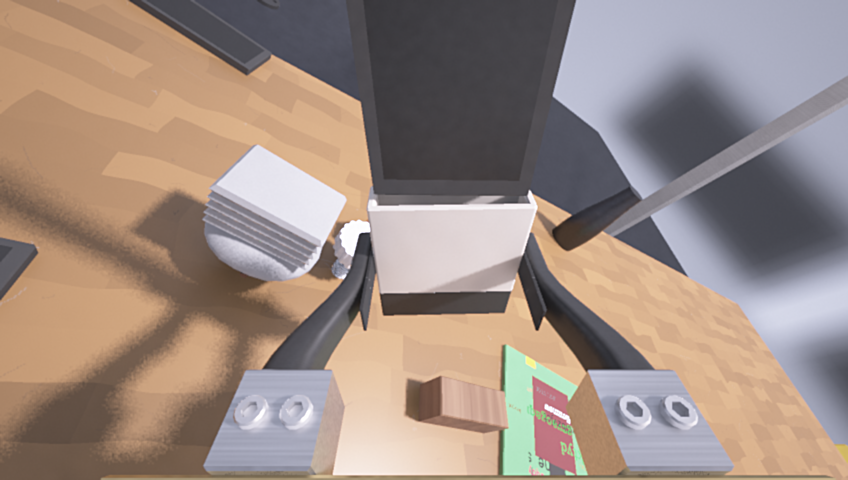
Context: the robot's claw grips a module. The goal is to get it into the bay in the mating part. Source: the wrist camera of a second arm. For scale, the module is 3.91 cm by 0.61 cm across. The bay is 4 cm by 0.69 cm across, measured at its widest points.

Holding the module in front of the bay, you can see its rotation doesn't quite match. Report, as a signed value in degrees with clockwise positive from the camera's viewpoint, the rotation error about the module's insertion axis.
+4 degrees
